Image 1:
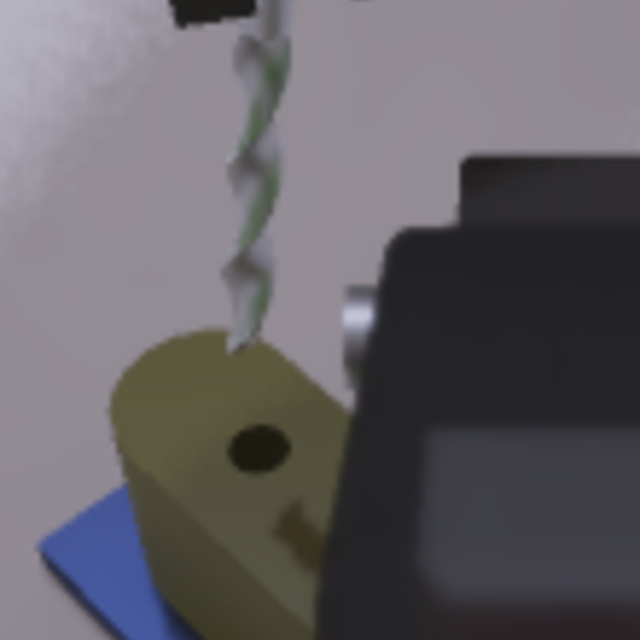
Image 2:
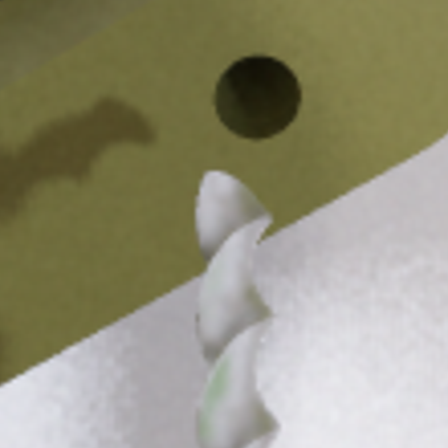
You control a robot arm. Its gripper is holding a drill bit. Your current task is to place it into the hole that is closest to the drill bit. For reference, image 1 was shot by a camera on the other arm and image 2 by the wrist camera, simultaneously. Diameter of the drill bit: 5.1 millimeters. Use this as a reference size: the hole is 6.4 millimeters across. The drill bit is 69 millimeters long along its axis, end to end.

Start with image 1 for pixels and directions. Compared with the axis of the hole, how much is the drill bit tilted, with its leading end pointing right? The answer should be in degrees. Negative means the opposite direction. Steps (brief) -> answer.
Leading end at [244, 336]
30 mm back along its center line: [258, 98]
If it were straight, that would be at [205, 102]
The difference has a component of 52.4 px right
At about 11.79 px/mm, that's 52.4 / 11.79 = 4.4 mm
Its back end leans asin(4.4 / 30) = 8° that way, so its leading end points left
So: -8
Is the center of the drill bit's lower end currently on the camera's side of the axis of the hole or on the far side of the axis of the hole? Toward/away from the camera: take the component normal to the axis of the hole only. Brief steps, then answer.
Image 1: leading end at [244, 336], hole at [259, 449]
Image 2: leading end at [233, 196], hole at [257, 97]
Let g be the gap along the axis, d the offset away from image 1's camera, and s the offset to the right in image 1
s ≈ 0.5 mm
In image 1 it looks 10.7 mm out along the axis: 0.64 g + 0.77 d = 10.7
In image 2 it looks -2.3 mm across the axis (right is positive): 0.99 d - 0.13 s = -2.3
Solving: g = 19.4 mm, d = -2.3 mm
So: Camera's side
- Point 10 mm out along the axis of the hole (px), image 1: [248, 385]
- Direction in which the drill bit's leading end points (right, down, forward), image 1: [-0.09, 0.61, 0.79]
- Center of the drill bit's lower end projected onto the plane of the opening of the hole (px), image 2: [226, 104]
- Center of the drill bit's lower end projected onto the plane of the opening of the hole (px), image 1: [266, 465]
